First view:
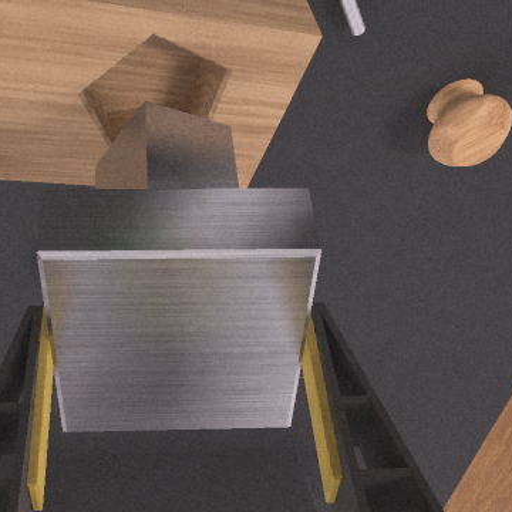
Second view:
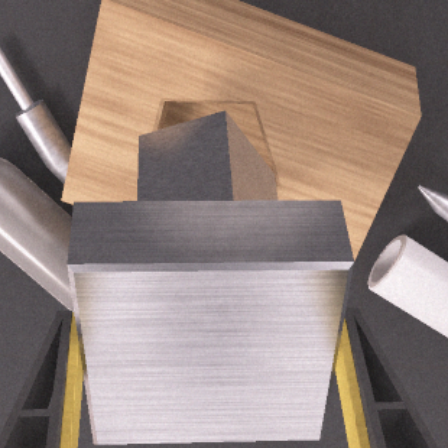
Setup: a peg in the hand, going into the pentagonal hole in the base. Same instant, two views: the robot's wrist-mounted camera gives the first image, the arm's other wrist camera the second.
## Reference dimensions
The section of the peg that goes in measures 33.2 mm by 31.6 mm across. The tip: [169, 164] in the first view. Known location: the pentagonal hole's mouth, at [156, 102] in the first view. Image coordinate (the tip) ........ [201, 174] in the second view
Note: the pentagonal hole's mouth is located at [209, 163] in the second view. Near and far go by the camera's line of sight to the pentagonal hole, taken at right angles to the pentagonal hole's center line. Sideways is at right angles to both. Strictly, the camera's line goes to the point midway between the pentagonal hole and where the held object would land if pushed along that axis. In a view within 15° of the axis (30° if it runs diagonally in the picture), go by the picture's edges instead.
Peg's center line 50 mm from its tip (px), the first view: [176, 308]
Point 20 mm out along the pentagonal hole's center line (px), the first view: [174, 161]
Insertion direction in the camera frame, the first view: [-0.23, -0.86, 0.46]
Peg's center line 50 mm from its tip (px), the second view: [208, 320]
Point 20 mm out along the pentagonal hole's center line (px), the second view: [197, 196]
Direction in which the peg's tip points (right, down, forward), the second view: [-0.05, -0.77, 0.64]
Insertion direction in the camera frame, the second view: [0.12, -0.62, 0.78]
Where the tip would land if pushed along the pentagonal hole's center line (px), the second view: [211, 147]
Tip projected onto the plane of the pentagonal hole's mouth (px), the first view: [155, 115]
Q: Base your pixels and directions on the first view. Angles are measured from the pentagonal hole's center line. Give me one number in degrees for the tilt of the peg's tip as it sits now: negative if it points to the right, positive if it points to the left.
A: -8°
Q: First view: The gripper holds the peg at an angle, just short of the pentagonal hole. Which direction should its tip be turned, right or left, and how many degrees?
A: Left, 8 degrees
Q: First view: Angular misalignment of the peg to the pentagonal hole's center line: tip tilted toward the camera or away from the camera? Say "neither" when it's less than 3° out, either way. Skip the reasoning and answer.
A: Away
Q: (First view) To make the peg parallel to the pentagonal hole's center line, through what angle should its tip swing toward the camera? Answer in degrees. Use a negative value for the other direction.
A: 14
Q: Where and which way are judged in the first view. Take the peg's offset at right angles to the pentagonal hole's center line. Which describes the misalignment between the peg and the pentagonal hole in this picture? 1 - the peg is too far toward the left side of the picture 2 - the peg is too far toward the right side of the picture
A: 1
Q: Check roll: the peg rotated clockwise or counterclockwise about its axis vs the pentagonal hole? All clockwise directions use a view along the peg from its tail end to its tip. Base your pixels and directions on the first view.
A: Counterclockwise
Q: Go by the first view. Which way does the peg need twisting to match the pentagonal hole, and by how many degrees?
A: Clockwise, 15°
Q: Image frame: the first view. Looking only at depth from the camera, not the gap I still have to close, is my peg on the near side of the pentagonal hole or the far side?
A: It's on the far side.
